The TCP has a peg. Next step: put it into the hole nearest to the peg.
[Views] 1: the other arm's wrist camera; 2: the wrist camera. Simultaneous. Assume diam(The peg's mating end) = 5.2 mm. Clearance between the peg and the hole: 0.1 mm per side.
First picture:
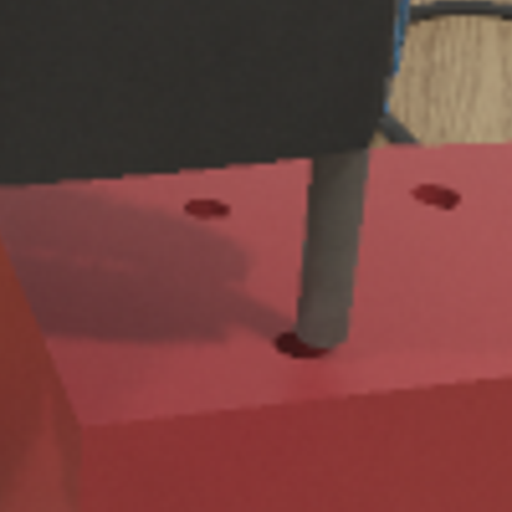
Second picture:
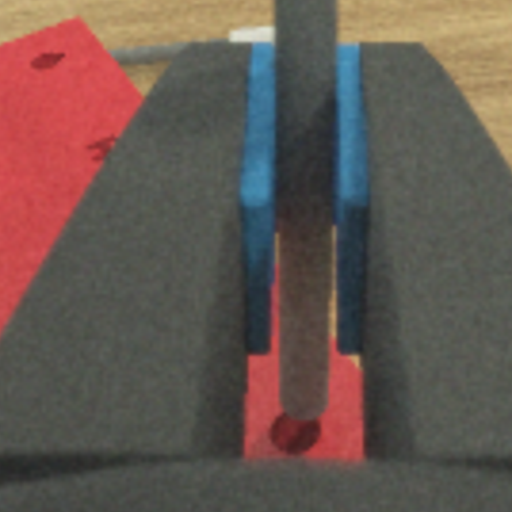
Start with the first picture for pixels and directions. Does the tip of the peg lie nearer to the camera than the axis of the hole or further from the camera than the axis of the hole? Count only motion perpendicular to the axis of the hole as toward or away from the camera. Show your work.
The first picture: lower end at (322, 331), hole at (301, 344)
The second picture: lower end at (304, 399), hole at (295, 431)
Let g be the gap along the axis, d the offset away from the first picture's camera, and s the offset to the right in the first picture
s ≈ 1.8 mm
In the first picture it looks 1.5 mm out along the axis: 0.87 g + 0.5 d = 1.5
In the second picture it looks 1.5 mm across the axis (right is positive): -1.0 d + 0.07 s = 1.5
Solving: g = 2.5 mm, d = -1.4 mm
Answer: nearer
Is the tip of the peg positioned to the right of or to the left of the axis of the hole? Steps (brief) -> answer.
Lower end at (322, 331), hole at (301, 344)
Gap along the axis ≈ 2.5 mm
Pushed straight in, it lands at (319, 353)
Its miss has a component of 18.5 px to the right
Scale that way ≈ 10.3 px/mm
Offset = 18.5 / 10.3 = 1.8 mm
Answer: right
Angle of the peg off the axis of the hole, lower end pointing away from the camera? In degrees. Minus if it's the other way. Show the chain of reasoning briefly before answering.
If it were straight, the peg would be seen about 61° from end-on
It's seen about 54° from end-on
Its back end leans 61 - 54 = 7° nearer to the camera, so its lower end points further from the camera
Answer: +7
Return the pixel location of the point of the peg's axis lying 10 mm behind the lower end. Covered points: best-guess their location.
(331, 244)
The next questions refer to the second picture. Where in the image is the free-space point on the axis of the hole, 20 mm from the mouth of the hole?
(269, 297)
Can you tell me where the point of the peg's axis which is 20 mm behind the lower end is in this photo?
(304, 260)
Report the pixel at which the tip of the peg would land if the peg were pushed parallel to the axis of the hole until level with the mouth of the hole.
(306, 414)
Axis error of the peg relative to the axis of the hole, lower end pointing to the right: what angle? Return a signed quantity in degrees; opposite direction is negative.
-7
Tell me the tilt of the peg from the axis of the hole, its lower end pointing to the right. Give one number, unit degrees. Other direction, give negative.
-7
